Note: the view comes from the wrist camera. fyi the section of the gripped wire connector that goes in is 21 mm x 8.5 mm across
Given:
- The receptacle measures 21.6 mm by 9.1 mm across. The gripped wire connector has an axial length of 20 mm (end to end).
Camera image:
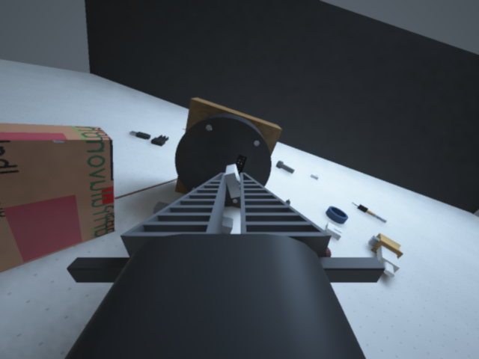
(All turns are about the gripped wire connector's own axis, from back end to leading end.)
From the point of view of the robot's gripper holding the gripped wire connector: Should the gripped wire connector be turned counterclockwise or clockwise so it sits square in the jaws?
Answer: Clockwise
